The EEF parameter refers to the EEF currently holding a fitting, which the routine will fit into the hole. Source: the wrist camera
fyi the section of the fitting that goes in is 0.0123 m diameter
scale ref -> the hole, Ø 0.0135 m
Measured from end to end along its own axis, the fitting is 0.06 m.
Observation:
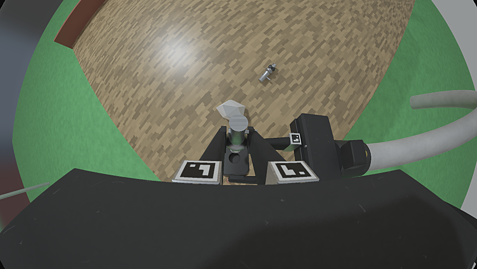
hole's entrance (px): (234, 157)
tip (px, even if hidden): (235, 147)
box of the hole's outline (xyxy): [228, 152, 239, 163]
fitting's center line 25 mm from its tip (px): (236, 139)
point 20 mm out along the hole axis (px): (232, 152)
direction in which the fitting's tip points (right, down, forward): [-0.06, 0.39, 0.92]

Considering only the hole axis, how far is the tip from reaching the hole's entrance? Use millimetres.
Unclear from this far: roughly 19 to 40 mm. A closer look would settle it.
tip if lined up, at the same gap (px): (232, 151)
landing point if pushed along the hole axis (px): (237, 155)

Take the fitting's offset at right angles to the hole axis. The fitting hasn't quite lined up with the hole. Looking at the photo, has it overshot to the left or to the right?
It has overshot to the right.

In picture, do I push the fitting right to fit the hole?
No

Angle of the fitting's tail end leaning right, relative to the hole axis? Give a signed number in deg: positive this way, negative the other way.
6.9

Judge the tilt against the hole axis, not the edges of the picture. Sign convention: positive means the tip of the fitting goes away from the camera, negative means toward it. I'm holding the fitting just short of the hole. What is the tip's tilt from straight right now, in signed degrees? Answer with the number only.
2.2

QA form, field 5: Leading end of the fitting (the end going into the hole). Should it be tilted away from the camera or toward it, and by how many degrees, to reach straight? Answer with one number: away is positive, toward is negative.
-2.2°

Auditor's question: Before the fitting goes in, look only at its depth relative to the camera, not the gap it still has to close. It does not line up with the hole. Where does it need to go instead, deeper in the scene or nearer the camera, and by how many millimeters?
Nearer the camera, 2.2 mm
